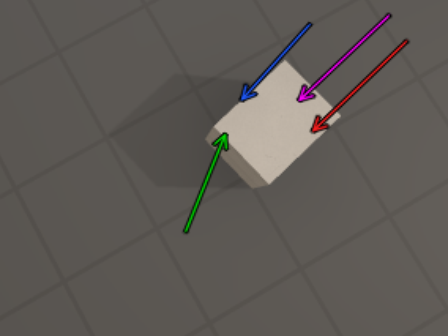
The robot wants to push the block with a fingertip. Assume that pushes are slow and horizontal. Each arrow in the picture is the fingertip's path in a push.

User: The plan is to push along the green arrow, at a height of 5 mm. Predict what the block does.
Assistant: It slides, and turns clockwise by about 45° (seen from above).
